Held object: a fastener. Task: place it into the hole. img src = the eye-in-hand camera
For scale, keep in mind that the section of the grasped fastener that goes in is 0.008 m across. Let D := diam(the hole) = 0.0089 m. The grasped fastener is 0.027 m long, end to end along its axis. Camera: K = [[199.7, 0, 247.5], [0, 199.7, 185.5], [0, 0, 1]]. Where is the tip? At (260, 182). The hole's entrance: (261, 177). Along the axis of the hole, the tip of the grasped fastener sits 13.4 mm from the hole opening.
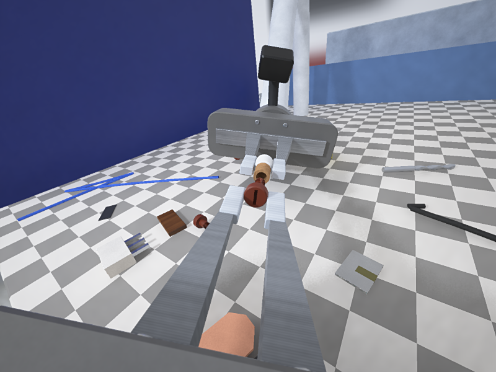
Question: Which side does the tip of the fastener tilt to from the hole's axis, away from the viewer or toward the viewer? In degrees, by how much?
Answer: 6° away
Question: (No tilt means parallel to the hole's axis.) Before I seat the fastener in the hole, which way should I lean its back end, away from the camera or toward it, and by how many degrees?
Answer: Away from the camera, by 6 degrees.
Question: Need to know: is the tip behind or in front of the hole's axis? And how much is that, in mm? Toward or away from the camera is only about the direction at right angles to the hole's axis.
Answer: 2.1 mm in front
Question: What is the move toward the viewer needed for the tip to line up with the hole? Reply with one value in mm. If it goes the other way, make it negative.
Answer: -2.1
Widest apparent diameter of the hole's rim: 11 px
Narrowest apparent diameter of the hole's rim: 10 px
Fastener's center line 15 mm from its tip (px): (257, 190)
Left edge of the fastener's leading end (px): (255, 181)
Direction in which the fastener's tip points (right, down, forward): [0.17, -0.37, 0.91]
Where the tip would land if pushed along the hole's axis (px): (261, 174)
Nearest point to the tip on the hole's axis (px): (259, 184)
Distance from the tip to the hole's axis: 2.1 mm
